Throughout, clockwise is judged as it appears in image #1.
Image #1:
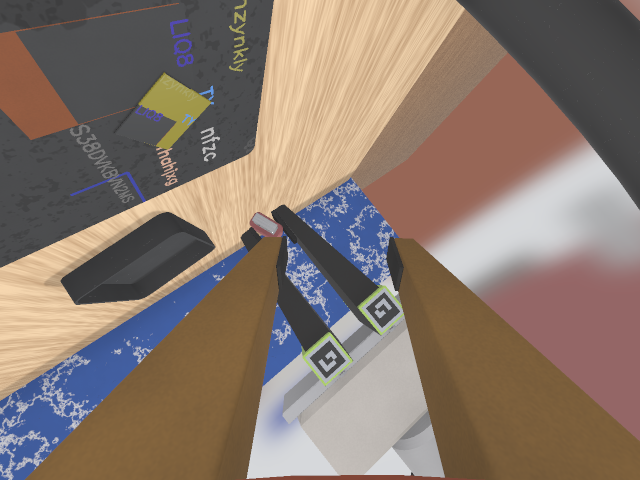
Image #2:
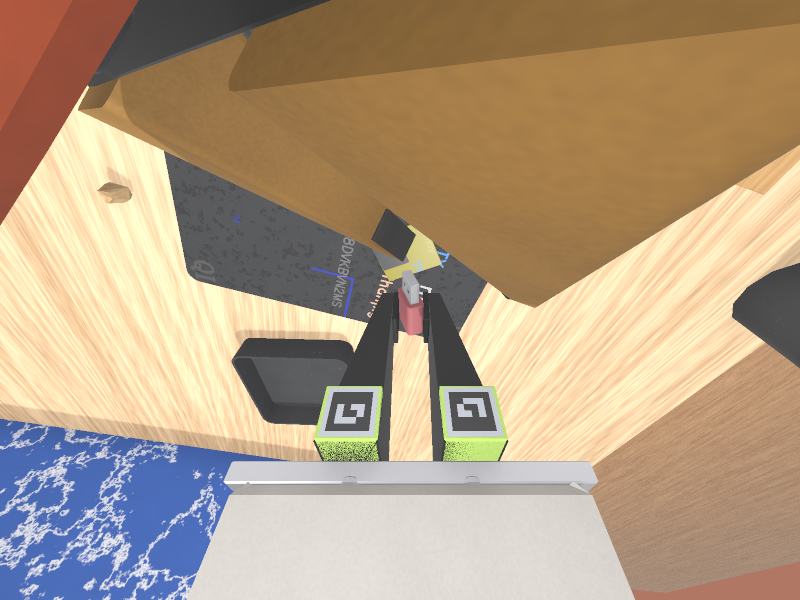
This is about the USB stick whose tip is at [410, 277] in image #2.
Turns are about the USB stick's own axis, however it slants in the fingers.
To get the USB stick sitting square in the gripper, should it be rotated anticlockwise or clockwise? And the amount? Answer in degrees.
Clockwise, 20 deg

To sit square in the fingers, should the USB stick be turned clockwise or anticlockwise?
Clockwise
